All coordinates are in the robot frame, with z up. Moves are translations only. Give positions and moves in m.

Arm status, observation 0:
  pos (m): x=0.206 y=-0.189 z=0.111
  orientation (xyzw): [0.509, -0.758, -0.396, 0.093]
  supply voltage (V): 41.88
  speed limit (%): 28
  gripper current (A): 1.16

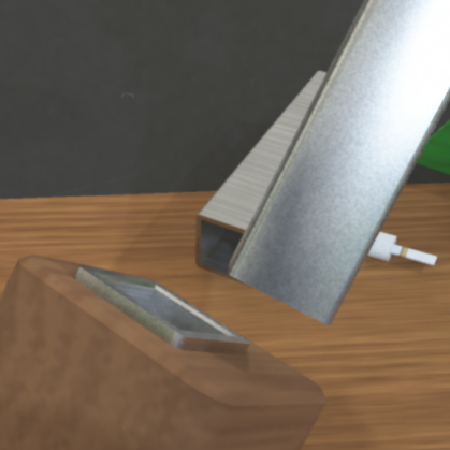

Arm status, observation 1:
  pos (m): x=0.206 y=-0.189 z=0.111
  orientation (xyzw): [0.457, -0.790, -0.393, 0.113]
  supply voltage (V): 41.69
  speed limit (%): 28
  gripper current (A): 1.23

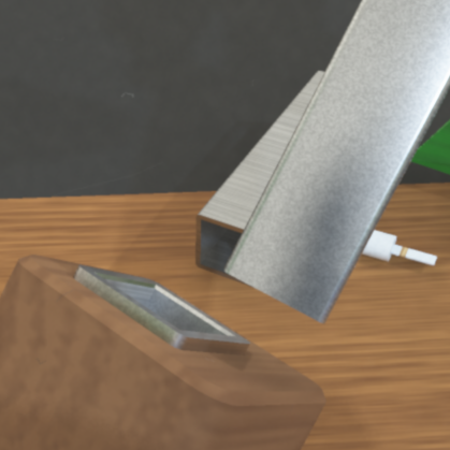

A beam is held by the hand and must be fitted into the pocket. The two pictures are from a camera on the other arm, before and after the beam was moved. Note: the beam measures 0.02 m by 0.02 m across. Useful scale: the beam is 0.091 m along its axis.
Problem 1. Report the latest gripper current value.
1.23 A
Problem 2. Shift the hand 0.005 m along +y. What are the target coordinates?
x=0.206 y=-0.184 z=0.111
